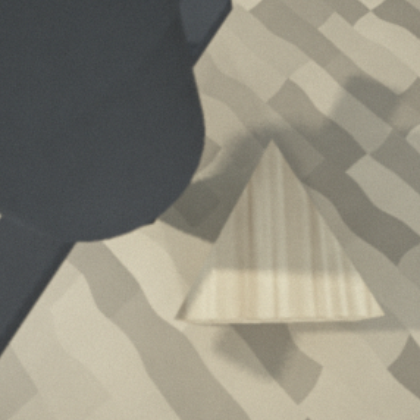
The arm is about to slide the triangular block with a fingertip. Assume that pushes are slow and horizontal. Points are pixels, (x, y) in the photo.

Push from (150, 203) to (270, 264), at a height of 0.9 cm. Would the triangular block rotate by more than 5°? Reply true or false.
false
